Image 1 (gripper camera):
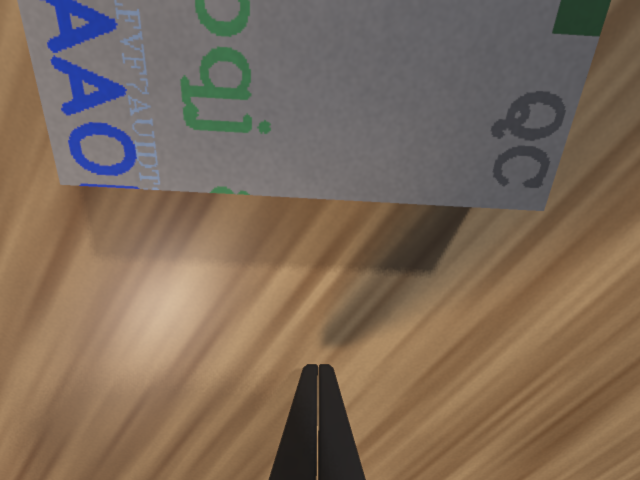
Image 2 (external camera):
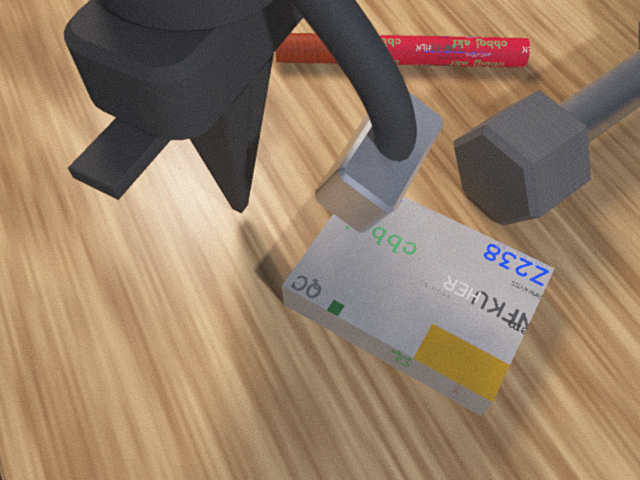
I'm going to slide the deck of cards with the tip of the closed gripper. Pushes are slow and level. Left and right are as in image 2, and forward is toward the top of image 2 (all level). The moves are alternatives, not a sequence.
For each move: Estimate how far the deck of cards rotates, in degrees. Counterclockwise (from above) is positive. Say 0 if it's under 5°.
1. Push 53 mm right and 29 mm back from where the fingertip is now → 0
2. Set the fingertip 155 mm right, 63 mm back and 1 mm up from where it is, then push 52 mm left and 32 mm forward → 18
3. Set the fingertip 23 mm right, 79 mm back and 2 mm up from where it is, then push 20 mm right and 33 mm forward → -12
